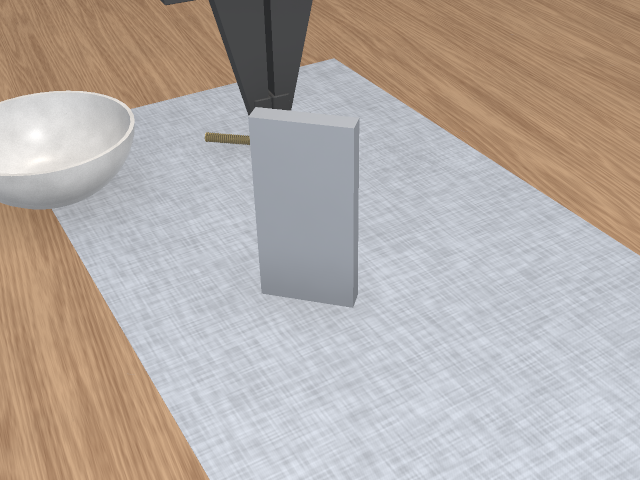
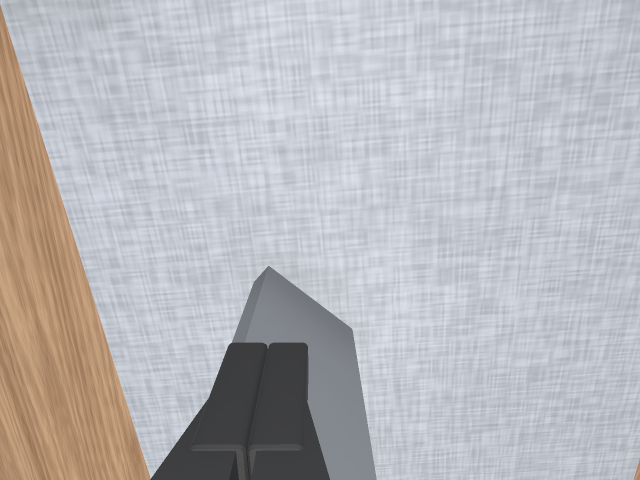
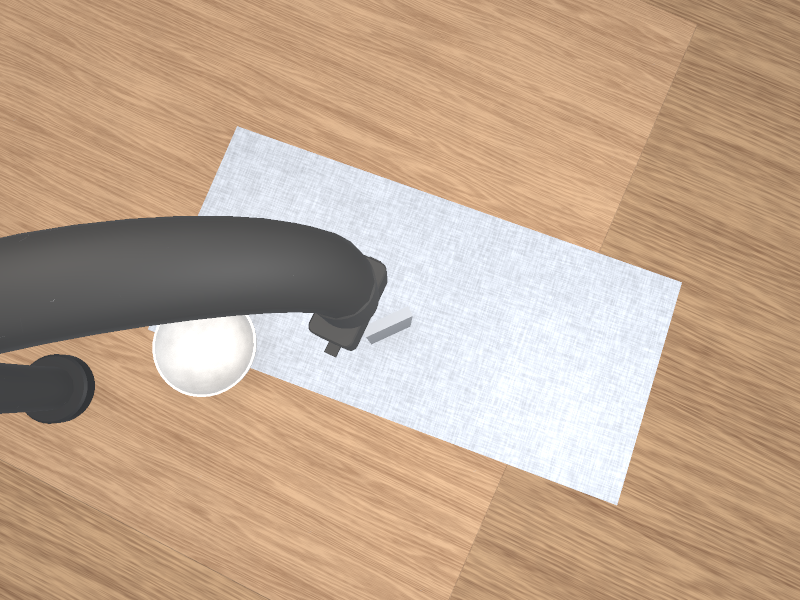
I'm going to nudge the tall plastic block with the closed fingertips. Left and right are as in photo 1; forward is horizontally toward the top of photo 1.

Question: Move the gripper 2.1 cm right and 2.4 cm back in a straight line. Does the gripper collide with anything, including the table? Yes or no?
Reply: Yes
